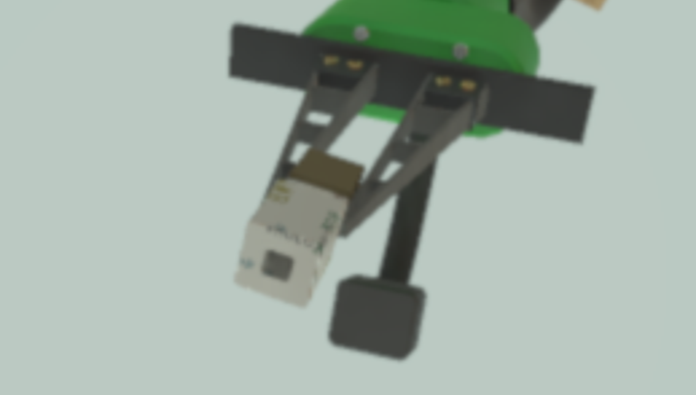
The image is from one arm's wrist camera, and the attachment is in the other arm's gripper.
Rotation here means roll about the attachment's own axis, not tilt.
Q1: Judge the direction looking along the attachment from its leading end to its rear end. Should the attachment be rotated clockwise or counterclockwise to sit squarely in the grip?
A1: Counterclockwise
